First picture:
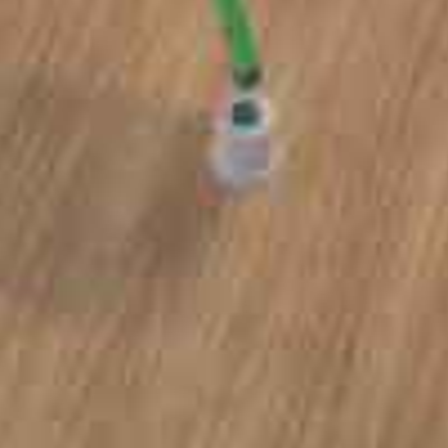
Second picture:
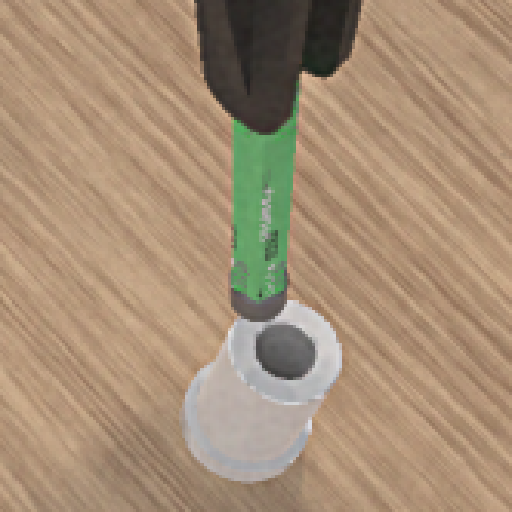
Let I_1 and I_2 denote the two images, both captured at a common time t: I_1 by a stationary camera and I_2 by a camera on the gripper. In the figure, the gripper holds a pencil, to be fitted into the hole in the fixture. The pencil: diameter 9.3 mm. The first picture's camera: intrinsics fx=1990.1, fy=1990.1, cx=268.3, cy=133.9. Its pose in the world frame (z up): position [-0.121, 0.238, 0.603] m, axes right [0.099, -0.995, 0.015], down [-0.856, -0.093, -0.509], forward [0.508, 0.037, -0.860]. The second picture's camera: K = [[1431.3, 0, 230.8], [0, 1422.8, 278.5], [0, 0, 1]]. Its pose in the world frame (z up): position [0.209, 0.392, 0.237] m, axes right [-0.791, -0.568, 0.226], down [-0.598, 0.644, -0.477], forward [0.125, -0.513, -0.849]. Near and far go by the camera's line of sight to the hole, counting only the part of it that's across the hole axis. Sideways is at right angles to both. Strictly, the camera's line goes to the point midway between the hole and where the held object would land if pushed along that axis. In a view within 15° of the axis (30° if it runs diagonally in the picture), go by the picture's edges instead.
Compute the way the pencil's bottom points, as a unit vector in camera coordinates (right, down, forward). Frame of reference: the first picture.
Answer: [0.16, 0.63, 0.76]
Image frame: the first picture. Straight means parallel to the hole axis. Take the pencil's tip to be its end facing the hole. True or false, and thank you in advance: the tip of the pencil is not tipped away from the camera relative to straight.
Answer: True
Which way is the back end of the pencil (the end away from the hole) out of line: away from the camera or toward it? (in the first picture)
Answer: Away from the camera
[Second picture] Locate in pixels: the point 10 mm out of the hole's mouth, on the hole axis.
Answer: (302, 322)
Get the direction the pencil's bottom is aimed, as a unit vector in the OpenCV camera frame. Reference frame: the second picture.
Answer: [0.00, 0.42, 0.91]
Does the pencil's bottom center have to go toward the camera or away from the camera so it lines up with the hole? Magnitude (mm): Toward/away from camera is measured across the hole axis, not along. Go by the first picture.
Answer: Toward, 8.3 mm
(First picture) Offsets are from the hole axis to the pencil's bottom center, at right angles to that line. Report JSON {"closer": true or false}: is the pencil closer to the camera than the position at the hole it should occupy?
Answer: {"closer": false}
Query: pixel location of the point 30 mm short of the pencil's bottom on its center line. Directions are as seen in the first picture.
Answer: (233, 20)
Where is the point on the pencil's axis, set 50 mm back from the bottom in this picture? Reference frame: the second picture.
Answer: (264, 142)
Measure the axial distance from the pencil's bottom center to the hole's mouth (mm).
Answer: 7.5 mm
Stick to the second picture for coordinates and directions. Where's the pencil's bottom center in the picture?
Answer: (258, 298)
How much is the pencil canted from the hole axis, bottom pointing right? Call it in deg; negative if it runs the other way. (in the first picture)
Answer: 10
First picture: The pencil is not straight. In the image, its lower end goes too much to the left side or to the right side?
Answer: right
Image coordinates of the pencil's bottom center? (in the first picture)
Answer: (249, 81)
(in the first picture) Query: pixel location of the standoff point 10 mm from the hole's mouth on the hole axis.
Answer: (246, 98)
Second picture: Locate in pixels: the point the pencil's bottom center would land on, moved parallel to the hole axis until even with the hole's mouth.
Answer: (247, 319)
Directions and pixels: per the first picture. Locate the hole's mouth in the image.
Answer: (246, 113)
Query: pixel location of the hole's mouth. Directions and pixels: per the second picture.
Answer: (286, 349)
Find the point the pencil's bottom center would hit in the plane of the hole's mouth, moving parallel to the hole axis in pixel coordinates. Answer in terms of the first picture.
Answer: (249, 92)
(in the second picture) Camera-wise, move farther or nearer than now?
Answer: Nearer
